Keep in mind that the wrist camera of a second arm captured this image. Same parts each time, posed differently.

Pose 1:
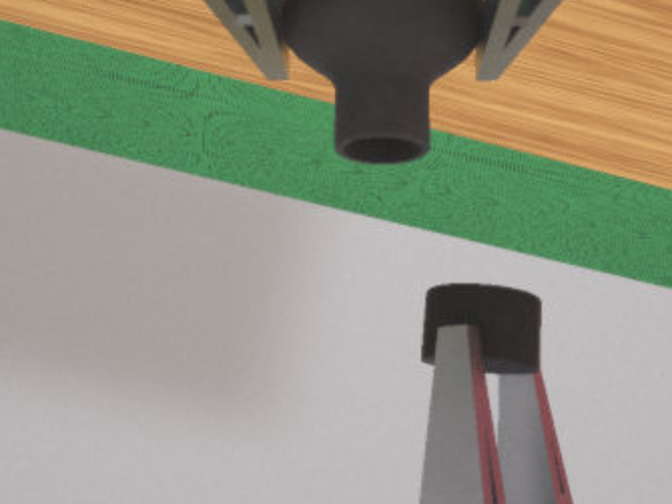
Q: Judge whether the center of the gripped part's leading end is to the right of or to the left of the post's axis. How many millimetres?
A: right, 16.1 mm

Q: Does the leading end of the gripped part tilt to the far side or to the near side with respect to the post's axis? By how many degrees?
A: far side, 2 degrees
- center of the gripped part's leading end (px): [483, 295]
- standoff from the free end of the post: 20.0 mm

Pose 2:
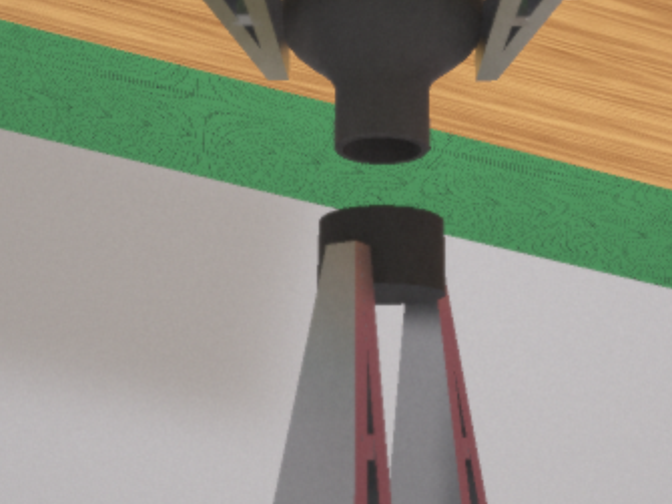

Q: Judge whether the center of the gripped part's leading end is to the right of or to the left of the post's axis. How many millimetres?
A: 0.0 mm

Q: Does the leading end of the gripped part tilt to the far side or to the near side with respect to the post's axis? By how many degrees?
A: 0 degrees
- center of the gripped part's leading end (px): [381, 220]
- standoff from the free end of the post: 11.4 mm

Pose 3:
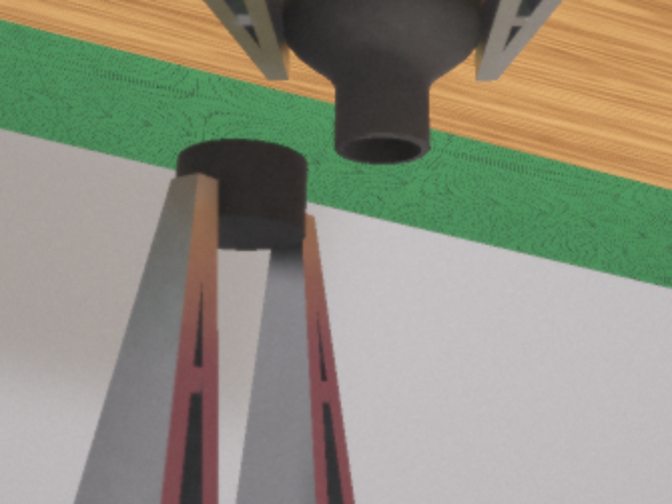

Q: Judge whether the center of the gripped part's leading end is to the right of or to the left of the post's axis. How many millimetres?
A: left, 21.2 mm

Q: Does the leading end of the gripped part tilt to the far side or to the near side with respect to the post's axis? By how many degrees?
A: far side, 2 degrees
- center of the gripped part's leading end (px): [243, 160]
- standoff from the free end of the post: 4.0 mm

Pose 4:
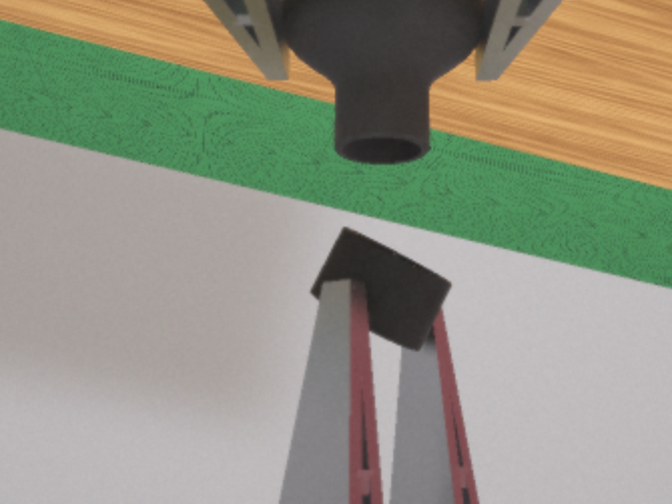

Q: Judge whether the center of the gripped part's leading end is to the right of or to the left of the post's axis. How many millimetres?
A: right, 2.5 mm

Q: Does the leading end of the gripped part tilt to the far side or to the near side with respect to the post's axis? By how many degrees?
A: near side, 14 degrees
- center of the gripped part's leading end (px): [397, 254]
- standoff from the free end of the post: 15.6 mm
